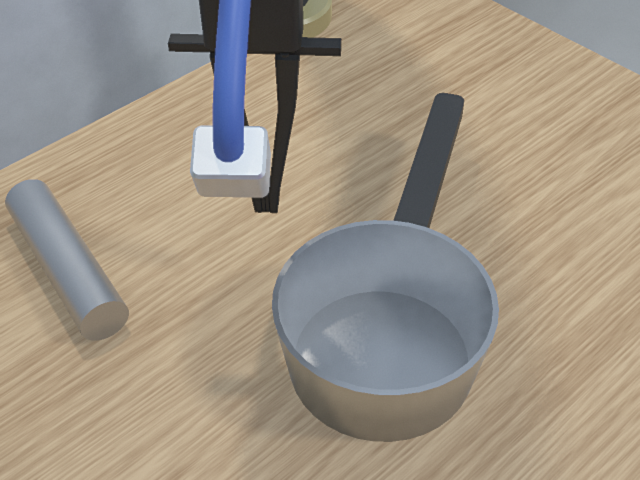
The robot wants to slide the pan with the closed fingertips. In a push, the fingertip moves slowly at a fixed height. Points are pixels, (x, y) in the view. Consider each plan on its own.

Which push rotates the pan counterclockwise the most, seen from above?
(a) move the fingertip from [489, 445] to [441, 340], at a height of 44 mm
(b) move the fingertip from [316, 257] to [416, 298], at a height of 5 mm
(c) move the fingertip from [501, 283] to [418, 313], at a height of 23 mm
(a)

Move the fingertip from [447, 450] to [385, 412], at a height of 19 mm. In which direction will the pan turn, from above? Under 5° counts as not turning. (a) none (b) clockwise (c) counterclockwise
b

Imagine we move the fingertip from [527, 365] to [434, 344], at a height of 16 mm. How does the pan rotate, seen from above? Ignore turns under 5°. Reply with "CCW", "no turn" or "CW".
no turn

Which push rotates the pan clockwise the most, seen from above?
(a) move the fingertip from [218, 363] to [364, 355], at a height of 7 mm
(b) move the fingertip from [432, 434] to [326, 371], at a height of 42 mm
(b)
